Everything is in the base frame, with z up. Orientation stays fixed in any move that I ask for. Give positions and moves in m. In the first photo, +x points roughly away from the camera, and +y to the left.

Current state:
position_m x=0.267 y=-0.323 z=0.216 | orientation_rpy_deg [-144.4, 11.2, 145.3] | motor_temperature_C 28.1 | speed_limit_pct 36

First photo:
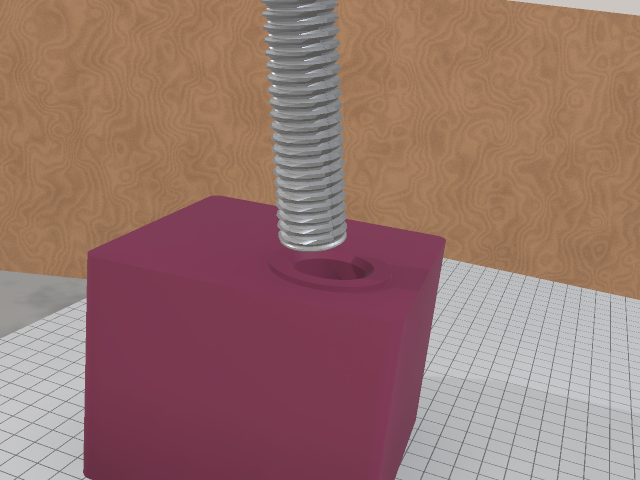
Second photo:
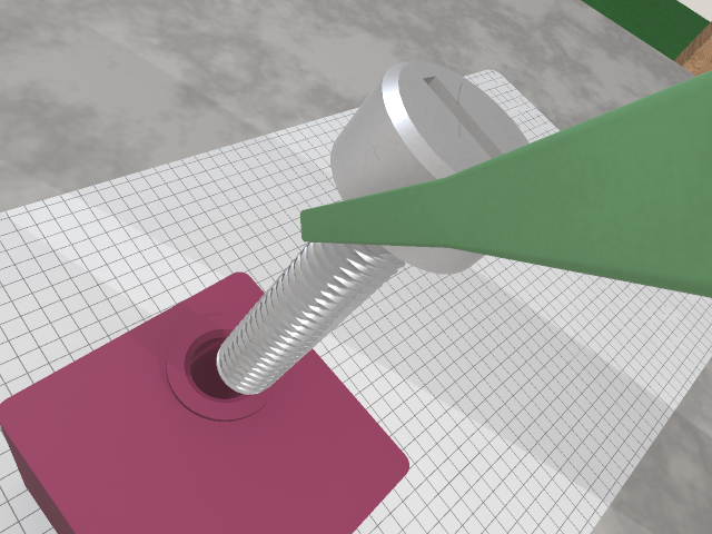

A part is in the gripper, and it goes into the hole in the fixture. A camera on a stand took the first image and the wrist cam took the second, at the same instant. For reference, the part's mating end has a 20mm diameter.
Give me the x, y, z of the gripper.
x=0.267 y=-0.323 z=0.216

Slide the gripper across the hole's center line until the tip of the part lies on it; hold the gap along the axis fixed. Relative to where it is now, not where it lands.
x=0.000 y=-0.006 z=0.000

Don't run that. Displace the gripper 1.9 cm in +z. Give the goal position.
x=0.267 y=-0.323 z=0.235

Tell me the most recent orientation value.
[-144.4, 11.2, 145.3]
